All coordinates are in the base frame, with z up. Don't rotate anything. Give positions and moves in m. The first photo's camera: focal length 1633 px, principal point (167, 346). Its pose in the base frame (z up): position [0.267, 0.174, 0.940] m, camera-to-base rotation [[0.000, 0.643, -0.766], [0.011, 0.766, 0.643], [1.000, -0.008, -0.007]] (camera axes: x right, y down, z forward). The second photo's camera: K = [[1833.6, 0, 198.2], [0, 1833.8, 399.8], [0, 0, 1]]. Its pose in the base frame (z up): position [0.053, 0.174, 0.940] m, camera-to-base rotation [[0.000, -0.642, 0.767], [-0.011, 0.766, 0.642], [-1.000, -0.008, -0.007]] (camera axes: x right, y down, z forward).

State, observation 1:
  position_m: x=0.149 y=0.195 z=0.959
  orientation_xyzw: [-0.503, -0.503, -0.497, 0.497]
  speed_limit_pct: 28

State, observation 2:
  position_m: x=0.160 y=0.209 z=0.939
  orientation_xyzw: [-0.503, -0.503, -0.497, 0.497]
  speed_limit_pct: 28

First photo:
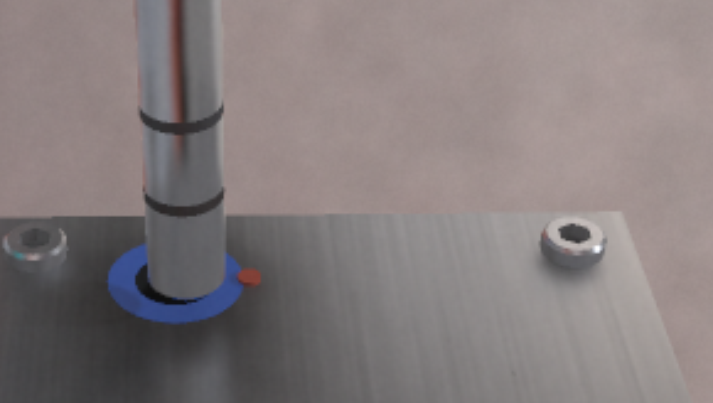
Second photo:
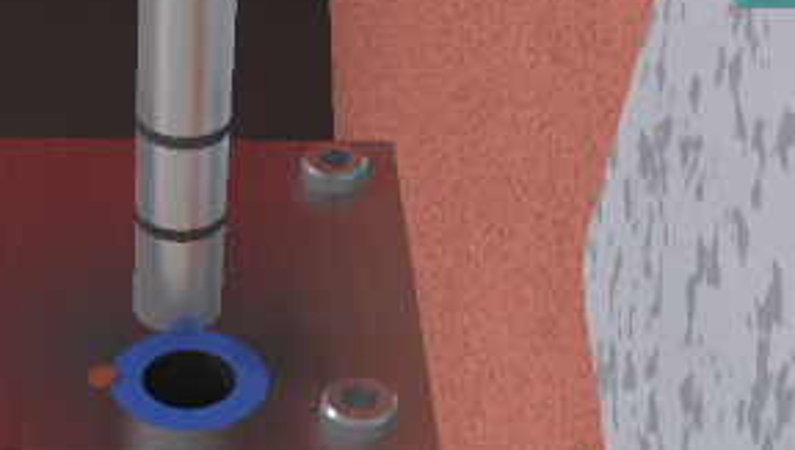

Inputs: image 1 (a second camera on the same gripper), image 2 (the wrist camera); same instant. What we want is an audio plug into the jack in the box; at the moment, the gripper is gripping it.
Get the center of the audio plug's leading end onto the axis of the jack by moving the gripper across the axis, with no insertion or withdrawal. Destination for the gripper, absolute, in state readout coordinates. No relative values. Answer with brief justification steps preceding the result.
Now at x=0.160 y=0.209 z=0.939
Move by x=-0.004 y=0.000 z=-0.001
x: 0.160 - 0.004 = 0.156
y: 0.209 + 0.000 = 0.209
z: 0.939 - 0.001 = 0.938
Answer: x=0.156 y=0.209 z=0.938

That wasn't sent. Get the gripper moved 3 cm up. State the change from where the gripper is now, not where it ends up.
x=0.000 y=0.000 z=0.030
